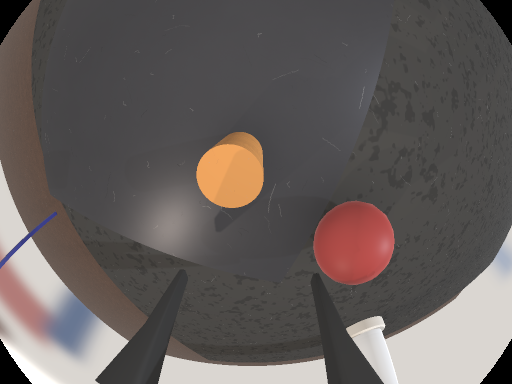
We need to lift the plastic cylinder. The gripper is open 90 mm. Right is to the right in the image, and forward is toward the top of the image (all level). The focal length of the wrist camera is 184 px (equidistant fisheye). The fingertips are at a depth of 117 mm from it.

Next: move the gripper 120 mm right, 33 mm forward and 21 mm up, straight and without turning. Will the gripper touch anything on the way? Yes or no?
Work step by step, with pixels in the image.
Path of the gripper's tip: (248, 279) to (425, 251)
Height above the table: 31 mm to 52 mm
After 6 mm, a finger hits the ball at (326, 272).
Answer: Yes

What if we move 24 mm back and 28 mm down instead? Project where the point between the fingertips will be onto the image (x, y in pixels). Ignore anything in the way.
(250, 270)

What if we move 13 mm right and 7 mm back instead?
(266, 285)

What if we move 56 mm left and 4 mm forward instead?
(172, 268)

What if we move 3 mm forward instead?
(247, 276)

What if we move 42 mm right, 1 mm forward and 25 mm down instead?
(302, 253)
